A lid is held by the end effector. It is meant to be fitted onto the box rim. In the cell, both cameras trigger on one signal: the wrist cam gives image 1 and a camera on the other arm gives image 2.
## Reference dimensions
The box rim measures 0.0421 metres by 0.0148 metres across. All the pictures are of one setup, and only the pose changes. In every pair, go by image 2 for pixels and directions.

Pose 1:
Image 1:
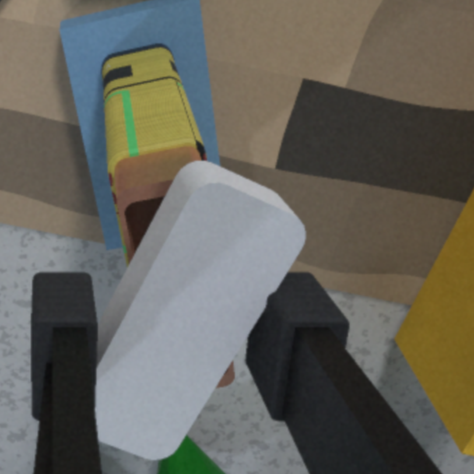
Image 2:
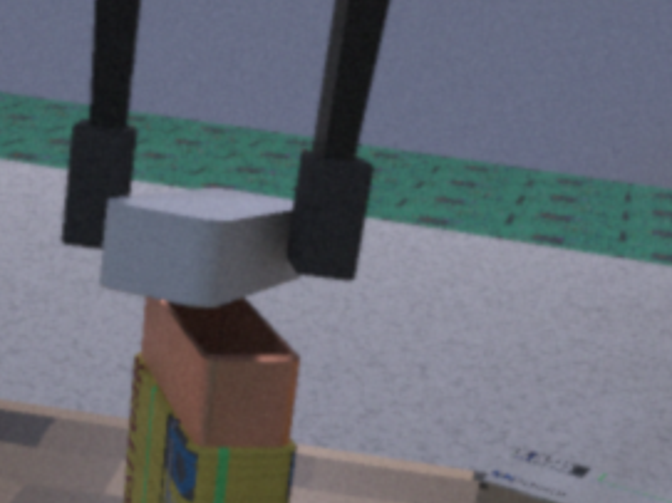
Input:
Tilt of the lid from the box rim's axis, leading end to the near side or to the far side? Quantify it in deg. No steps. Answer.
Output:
Near side, 6°
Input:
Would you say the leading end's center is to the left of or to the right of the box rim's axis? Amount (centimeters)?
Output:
Left, 0.2 cm
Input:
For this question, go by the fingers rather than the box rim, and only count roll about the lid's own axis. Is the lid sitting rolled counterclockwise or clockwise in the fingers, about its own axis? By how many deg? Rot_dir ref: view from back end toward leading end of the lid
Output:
Clockwise, 24°
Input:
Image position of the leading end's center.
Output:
[207, 280]

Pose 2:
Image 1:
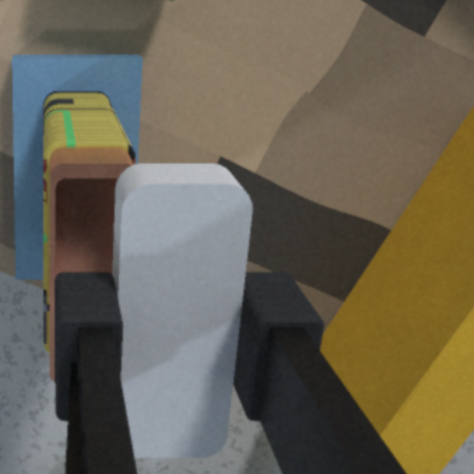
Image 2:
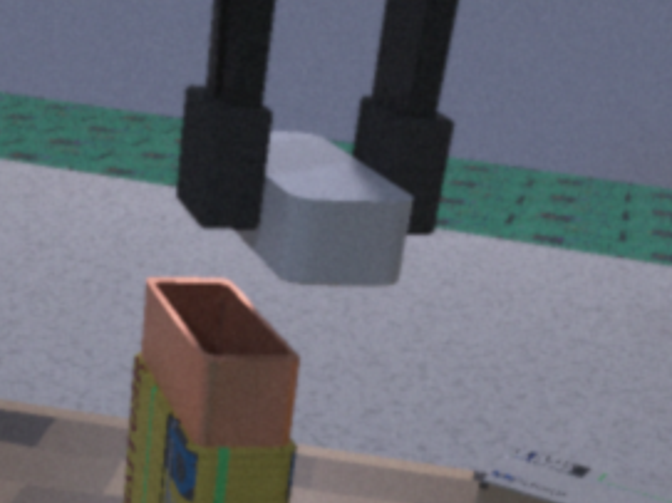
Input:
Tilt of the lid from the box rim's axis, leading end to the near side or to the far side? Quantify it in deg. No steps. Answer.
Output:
Far side, 1°
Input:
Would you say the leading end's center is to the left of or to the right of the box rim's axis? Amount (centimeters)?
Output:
Right, 1.1 cm
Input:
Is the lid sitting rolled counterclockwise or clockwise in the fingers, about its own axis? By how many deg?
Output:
0°
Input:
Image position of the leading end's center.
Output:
[296, 240]
